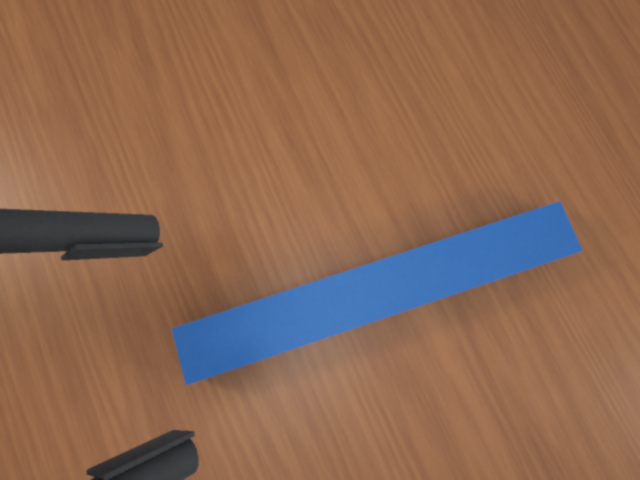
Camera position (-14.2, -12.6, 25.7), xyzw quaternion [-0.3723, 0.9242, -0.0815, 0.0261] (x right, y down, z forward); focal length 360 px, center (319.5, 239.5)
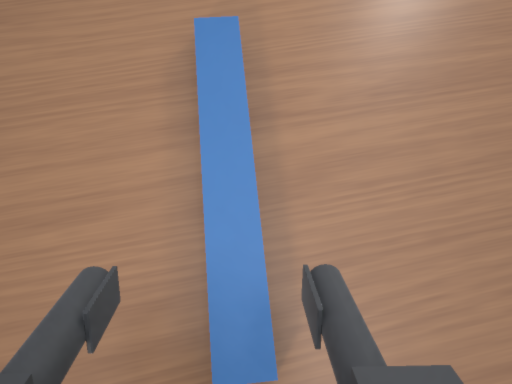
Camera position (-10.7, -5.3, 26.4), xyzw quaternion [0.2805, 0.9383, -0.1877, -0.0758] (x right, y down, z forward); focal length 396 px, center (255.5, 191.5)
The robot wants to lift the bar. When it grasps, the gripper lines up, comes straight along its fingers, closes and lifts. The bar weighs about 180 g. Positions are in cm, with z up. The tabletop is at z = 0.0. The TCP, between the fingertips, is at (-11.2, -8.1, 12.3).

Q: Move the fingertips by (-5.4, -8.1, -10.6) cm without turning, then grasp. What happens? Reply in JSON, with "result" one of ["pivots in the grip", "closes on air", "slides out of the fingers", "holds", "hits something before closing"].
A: {"result": "holds"}

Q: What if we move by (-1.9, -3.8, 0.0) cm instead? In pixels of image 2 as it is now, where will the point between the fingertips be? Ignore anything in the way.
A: (201, 173)

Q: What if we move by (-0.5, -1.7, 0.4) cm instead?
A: (197, 234)

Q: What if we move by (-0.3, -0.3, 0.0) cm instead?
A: (215, 271)

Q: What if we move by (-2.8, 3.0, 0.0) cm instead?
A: (326, 309)
